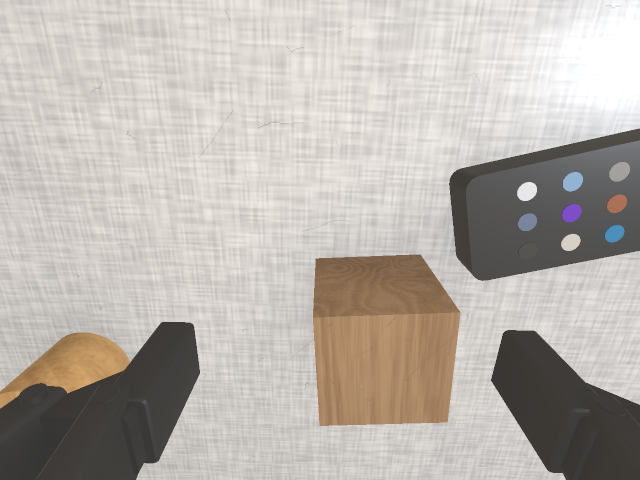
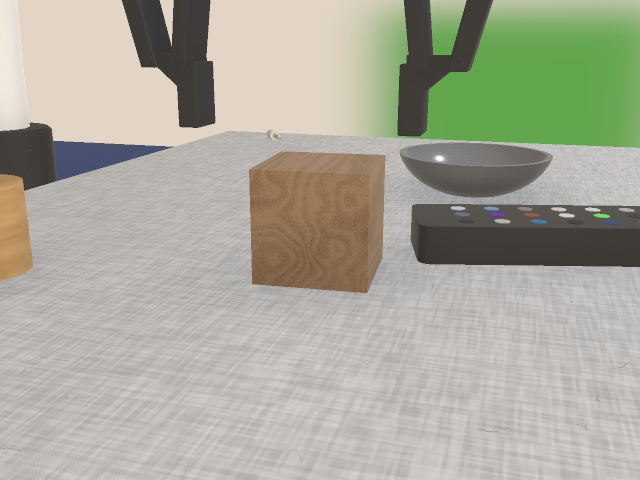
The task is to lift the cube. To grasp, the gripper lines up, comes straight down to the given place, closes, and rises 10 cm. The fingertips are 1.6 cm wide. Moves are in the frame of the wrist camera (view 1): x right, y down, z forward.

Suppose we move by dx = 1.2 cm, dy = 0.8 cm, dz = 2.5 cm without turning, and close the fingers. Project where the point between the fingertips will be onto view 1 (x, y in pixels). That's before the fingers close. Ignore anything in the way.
[374, 352]

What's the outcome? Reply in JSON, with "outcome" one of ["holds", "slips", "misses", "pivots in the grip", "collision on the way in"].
{"outcome": "holds"}
